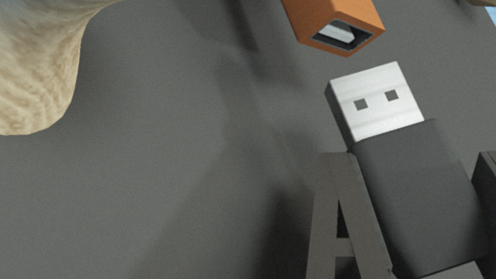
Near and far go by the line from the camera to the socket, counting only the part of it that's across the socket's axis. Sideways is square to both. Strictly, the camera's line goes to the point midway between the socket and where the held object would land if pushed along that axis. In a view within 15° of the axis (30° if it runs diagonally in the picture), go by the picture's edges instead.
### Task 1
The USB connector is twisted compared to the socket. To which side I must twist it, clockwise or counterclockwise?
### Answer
Clockwise

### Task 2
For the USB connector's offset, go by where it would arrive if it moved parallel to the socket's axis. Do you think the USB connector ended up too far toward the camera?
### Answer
Yes

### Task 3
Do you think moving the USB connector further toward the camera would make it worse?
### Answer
Yes
